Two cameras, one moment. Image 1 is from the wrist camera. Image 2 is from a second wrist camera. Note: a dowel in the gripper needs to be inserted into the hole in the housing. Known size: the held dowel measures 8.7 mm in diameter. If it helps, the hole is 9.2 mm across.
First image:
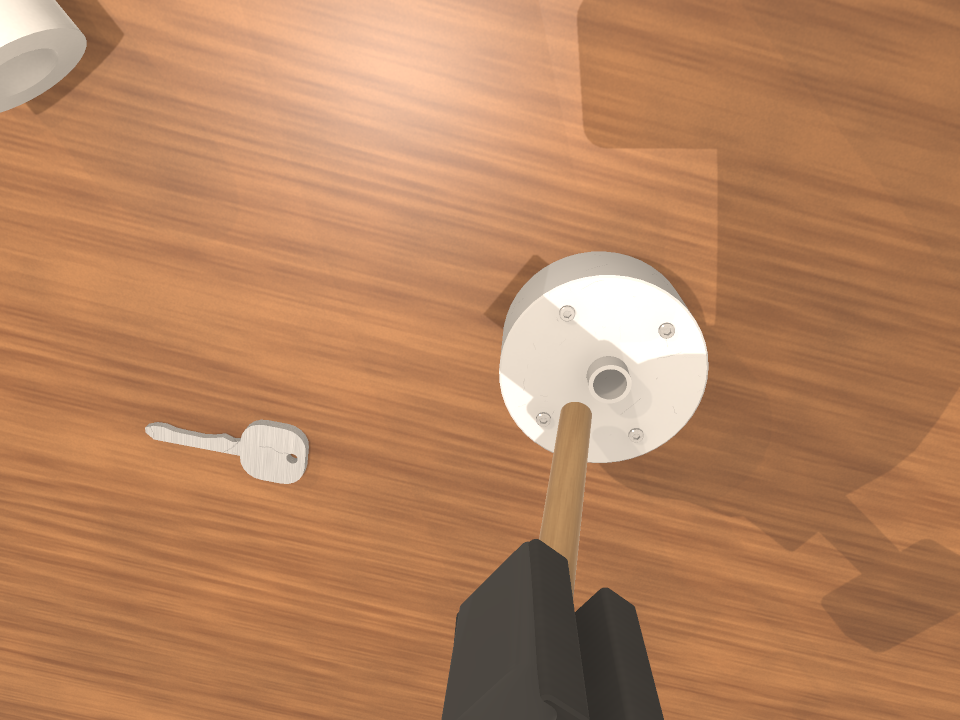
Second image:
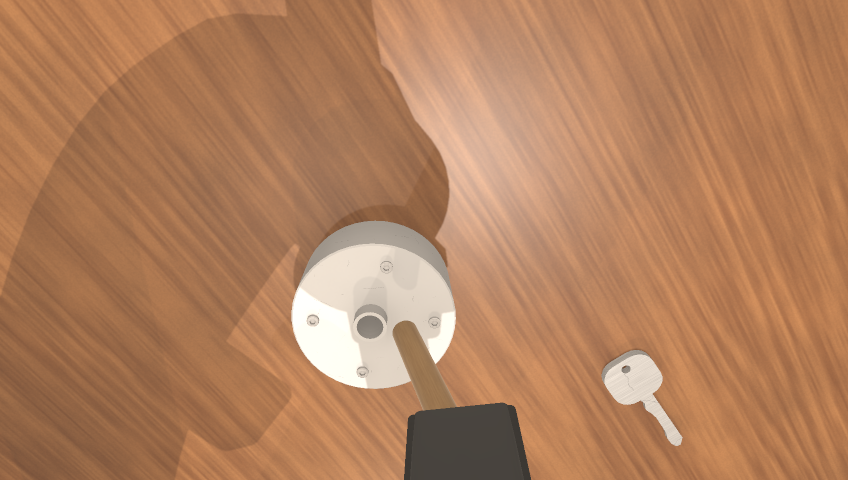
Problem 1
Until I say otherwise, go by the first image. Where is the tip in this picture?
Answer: [576, 414]

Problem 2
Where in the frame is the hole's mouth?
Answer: [609, 384]

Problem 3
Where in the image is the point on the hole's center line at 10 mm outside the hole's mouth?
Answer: [614, 401]

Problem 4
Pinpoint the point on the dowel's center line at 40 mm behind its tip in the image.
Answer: [561, 522]

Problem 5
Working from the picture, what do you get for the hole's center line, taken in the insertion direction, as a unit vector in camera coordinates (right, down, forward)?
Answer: [0.05, -0.40, 0.92]

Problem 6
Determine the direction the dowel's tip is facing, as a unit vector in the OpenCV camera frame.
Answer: [0.19, -0.53, 0.82]

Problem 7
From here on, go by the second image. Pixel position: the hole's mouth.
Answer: [370, 327]

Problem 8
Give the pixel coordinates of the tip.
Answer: [404, 331]

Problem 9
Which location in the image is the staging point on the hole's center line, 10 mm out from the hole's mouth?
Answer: [368, 342]

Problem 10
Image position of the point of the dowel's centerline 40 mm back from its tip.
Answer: [436, 400]

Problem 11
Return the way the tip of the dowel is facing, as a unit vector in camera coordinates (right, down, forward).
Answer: [-0.25, -0.32, 0.92]

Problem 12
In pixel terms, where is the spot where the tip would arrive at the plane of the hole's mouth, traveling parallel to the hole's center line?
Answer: [404, 327]

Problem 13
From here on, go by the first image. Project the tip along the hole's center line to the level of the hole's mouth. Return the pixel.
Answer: [575, 409]

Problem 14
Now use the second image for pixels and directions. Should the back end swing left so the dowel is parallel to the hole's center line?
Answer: Yes

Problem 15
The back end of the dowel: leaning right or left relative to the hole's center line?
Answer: Right

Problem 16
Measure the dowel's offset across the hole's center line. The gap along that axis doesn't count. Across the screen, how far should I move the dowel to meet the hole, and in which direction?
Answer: 12.1 mm to the left

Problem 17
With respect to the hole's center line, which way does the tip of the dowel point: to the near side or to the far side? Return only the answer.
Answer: Far side

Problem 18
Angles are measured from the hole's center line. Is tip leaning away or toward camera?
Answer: away
